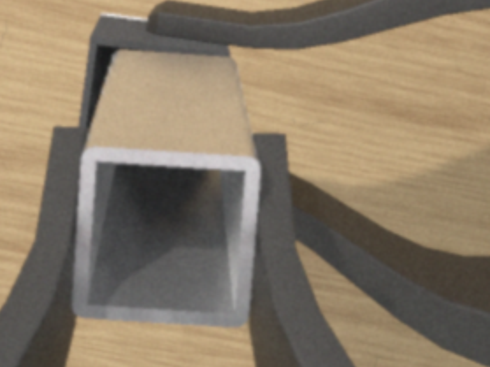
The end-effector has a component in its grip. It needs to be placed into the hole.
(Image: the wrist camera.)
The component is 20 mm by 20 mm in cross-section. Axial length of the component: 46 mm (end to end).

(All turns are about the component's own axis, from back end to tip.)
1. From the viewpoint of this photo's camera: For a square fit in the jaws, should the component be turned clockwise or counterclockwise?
Counterclockwise
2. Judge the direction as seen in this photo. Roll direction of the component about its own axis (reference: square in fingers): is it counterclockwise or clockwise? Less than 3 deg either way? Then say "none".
none
